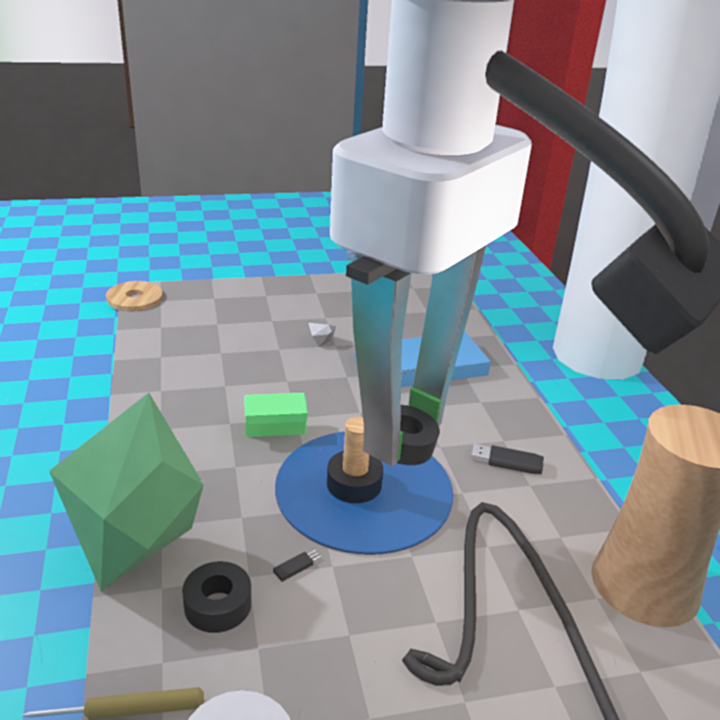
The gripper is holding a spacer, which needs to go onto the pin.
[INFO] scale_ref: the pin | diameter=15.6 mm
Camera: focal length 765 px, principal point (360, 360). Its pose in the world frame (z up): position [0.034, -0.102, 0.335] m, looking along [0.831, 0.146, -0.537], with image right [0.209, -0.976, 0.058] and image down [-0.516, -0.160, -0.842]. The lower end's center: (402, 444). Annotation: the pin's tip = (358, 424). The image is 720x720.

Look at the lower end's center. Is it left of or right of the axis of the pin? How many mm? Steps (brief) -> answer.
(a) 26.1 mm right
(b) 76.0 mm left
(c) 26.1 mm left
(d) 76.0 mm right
Lower end at (402, 444), pin at (358, 424)
Gap along the axis ≈ 13.4 mm
Pushed straight on, it lands at (400, 463)
Its miss has a component of 45.1 px right
Scale that way ≈ 1.73 px/mm
Offset = 45.1 / 1.73 = 26.1 mm
Answer: a
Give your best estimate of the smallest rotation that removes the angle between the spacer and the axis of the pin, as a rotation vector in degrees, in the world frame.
[-8, -1, 0]
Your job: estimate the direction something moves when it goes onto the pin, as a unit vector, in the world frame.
[0.00, 0.00, -1.00]
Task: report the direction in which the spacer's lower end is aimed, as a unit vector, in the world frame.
[-0.02, 0.14, -0.99]
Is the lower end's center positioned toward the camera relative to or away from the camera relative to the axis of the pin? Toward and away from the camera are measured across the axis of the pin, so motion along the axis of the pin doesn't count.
Toward
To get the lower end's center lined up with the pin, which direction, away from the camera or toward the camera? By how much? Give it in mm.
Away, 31.4 mm
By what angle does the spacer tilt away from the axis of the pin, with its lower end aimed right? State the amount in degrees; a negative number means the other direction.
-8
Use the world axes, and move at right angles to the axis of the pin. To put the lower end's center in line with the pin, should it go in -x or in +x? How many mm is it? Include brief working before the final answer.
Move right ≈ -26.0 mm, along [0.13, -0.99, 0.00]
Move away from the camera ≈ 31.4 mm, along [0.99, 0.13, 0.00]
x: -26.0 × 0.13 + 31.4 × 0.99 = 27.7 mm
Answer: +x, 27.7 mm
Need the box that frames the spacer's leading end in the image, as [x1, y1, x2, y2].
[371, 424, 433, 465]
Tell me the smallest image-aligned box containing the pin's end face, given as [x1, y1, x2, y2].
[345, 417, 371, 432]
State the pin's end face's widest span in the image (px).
26 px
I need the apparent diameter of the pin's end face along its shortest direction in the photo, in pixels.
16 px
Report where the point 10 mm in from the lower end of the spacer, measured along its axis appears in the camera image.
(406, 430)
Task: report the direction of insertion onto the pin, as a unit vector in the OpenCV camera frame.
[-0.06, 0.84, 0.54]
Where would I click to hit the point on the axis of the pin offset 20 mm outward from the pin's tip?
(360, 397)
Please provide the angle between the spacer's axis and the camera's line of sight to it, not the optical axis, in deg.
52 degrees
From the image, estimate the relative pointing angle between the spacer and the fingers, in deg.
8 degrees
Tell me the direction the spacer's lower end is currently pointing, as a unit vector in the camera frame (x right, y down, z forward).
[-0.20, 0.82, 0.54]
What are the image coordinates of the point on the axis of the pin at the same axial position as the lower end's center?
(359, 406)
